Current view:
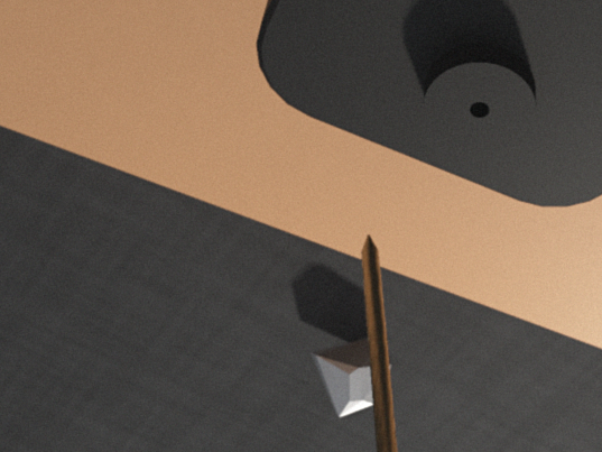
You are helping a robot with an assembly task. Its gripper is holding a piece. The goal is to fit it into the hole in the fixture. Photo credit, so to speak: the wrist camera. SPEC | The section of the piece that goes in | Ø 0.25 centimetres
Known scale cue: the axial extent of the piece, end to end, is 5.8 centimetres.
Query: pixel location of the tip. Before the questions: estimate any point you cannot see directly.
[368, 235]

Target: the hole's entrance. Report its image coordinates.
[479, 109]

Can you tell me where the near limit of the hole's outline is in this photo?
[480, 101]

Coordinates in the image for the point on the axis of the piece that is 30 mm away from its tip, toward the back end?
[382, 393]

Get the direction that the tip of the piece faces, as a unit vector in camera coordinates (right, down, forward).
[-0.14, -0.62, 0.77]

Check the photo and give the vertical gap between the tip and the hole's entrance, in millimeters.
11.0 mm

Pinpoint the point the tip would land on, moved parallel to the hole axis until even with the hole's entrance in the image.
[374, 186]

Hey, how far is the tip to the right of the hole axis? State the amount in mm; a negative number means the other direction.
-14.4

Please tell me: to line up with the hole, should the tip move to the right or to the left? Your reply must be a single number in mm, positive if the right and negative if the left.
14.4

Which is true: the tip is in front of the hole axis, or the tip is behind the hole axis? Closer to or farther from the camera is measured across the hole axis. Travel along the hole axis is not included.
Behind

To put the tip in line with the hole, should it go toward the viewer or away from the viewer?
Toward

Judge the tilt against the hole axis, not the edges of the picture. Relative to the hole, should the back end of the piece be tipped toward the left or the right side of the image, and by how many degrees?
Toward the left side, 8 degrees

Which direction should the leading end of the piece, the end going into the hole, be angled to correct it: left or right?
right

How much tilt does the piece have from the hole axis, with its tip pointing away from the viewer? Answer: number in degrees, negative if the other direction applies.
1
